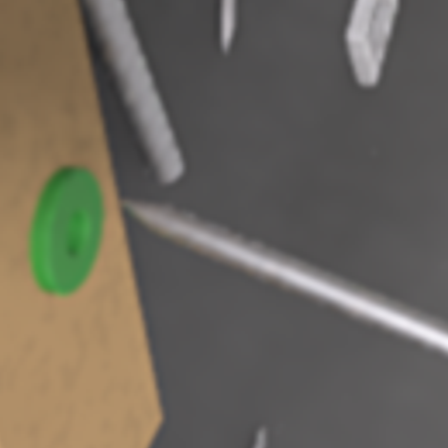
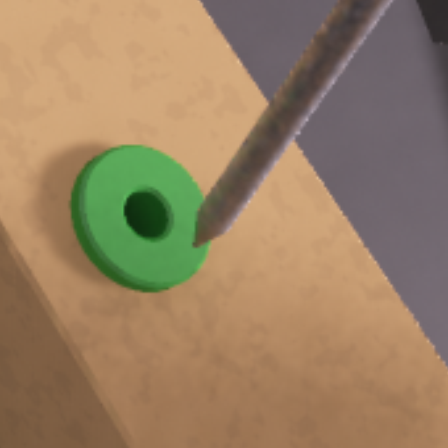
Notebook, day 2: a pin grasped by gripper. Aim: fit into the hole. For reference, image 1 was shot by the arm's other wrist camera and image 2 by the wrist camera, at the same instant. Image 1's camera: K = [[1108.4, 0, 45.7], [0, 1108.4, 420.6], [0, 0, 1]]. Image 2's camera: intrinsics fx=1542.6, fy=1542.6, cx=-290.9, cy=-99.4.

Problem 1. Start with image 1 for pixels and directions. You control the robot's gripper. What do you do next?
Tilt the pin's tail end 14° toward the top of the picture and 11° nearer to the camera, pivoting on its tip. Shift the pin 4 mm toward the bottom of the picture and 2 mm further from the camera. Then guide it straight in.
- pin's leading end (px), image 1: (121, 201)
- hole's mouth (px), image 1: (78, 233)
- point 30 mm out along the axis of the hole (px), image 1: (357, 280)
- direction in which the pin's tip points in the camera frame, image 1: [-0.89, -0.42, 0.19]
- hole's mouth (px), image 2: (148, 213)
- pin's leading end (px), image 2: (195, 246)
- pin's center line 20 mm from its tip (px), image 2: (282, 119)
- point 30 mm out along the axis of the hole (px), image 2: (343, 113)
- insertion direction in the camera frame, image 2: [-0.26, 0.43, 0.86]
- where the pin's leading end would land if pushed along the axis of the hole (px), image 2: (164, 259)
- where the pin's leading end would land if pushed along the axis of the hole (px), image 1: (75, 194)
